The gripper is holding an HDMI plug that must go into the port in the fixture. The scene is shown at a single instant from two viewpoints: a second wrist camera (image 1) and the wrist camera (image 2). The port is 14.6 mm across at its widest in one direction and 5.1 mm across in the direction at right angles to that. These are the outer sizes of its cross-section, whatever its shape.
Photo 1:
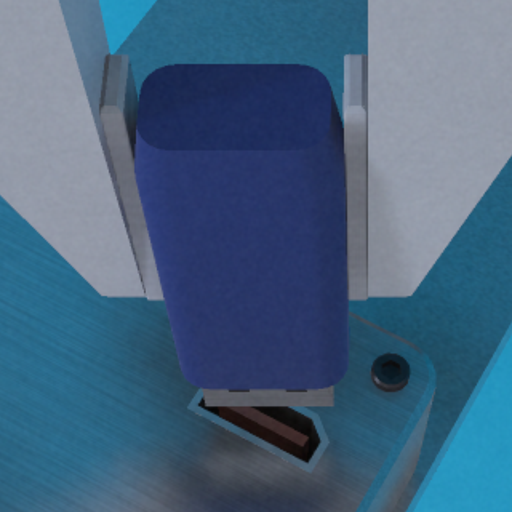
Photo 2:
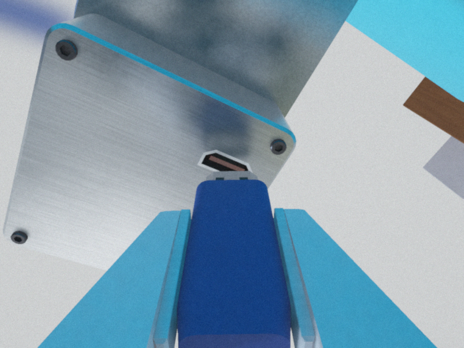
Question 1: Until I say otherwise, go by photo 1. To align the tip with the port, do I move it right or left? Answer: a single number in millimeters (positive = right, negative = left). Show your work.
Tip at (270, 388), port at (263, 416)
Gap along the axis ≈ 7.1 mm
Pushed straight in, it lands at (270, 415)
Its miss has a component of 7.1 px right
Scale that way ≈ 8.74 px/mm
Offset = 7.1 / 8.74 = 0.8 mm
=> -0.8
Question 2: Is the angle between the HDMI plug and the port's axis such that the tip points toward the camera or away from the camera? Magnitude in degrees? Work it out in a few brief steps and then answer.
Tip at (270, 388)
30 mm back along its center line: (251, 239)
If it were straight, that would be at (271, 250)
The difference has a component of 10.6 px away from the camera
At about 9.31 px/mm, that's 10.6 / 9.31 = 1.1 mm
Its tail end leans asin(1.1 / 30) = 2° that way, so its tip points toward the camera
=> Toward, 2°
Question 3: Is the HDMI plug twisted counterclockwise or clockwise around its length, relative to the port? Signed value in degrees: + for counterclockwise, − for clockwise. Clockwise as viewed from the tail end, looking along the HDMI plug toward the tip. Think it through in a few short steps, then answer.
Across its tip, its midline runs from (207, 388) to (333, 388)
Matched to the port, that would run from (216, 362) to (326, 415)
So it's rolled about 28° counterclockwise
=> +28
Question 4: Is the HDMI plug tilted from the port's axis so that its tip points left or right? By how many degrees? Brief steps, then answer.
Tip at (270, 388)
30 mm back along its center line: (251, 239)
If it were straight, that would be at (271, 250)
The difference has a component of 19.8 px left
At about 10.87 px/mm, that's 19.8 / 10.87 = 1.8 mm
Its tail end leans asin(1.8 / 30) = 3° that way, so its tip points right
=> Right, 3°
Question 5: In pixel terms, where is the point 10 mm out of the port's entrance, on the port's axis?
(263, 379)
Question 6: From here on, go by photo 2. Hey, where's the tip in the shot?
(231, 177)
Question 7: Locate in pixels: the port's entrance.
(227, 165)
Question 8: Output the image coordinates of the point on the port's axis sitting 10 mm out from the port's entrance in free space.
(229, 184)
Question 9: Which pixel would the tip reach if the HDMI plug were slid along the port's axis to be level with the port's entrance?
(230, 165)
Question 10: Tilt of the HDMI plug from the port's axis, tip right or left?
Right
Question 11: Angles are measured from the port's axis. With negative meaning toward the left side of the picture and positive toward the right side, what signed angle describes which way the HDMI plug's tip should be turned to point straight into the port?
-3°
